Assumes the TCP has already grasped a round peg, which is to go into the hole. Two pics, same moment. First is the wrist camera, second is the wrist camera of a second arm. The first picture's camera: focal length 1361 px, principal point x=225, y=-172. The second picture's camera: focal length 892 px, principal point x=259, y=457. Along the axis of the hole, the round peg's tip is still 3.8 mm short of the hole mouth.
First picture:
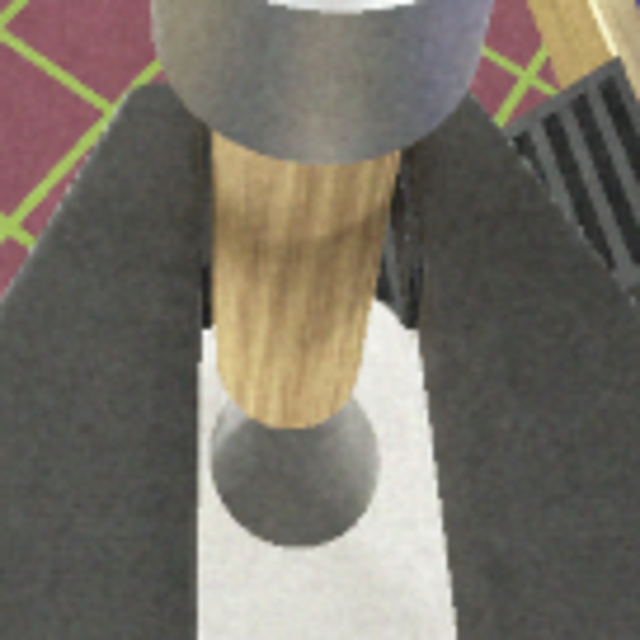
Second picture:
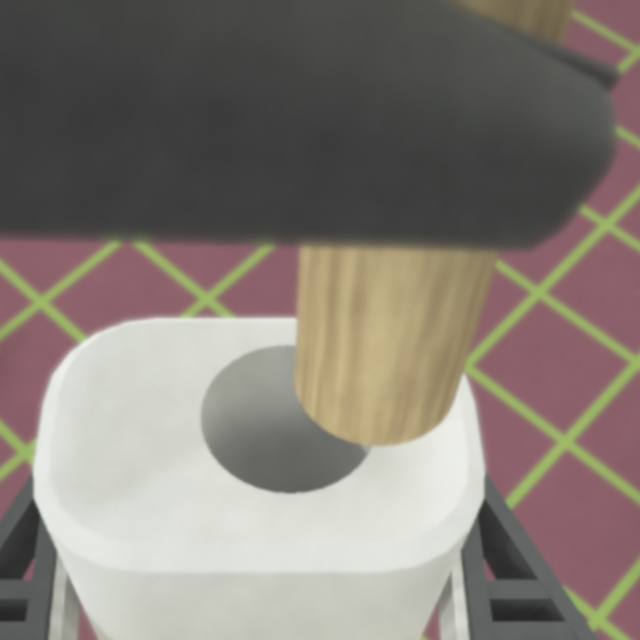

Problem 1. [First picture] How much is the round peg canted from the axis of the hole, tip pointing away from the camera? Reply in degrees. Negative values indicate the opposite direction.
+1

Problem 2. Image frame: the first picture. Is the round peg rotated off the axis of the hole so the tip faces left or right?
right

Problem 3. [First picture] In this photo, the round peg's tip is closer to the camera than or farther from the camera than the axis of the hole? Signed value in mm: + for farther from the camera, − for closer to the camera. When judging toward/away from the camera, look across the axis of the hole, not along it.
+5.8

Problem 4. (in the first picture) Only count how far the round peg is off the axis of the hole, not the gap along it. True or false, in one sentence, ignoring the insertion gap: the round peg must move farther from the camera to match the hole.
False, it must not move farther from the camera.

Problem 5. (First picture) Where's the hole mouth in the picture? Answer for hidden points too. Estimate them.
x=294, y=455

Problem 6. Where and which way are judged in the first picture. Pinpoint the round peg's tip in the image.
x=287, y=361

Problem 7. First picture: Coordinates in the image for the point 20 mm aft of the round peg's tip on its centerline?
x=296, y=250

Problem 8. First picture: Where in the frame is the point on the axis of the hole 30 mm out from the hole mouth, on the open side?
x=325, y=290

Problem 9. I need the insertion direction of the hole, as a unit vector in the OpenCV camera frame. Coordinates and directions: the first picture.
[-0.03, 0.69, 0.72]

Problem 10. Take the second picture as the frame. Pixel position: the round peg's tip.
x=372, y=391

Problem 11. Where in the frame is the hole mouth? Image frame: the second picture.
x=289, y=415

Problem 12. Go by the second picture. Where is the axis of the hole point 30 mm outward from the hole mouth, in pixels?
x=306, y=76

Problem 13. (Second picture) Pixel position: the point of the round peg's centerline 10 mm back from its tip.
x=388, y=298

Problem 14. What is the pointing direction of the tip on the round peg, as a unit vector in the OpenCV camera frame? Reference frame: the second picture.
[0.00, 0.54, 0.84]

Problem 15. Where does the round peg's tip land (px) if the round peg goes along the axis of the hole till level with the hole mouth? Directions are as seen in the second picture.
x=367, y=419

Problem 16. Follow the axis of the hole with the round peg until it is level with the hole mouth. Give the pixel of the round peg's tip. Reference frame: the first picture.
x=284, y=379
